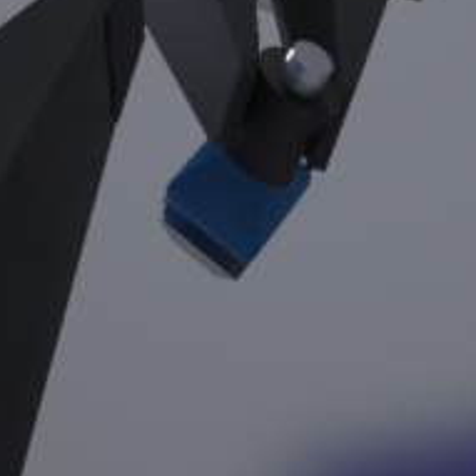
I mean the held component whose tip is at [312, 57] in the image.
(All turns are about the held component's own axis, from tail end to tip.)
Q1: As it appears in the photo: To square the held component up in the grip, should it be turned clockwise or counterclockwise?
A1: counterclockwise
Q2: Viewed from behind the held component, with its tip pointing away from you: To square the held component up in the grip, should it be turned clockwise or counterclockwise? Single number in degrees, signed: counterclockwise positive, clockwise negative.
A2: -27
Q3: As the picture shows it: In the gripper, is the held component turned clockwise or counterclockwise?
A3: clockwise
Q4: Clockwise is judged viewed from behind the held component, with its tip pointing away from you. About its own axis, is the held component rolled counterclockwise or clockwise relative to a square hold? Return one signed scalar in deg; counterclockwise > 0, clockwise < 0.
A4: 27
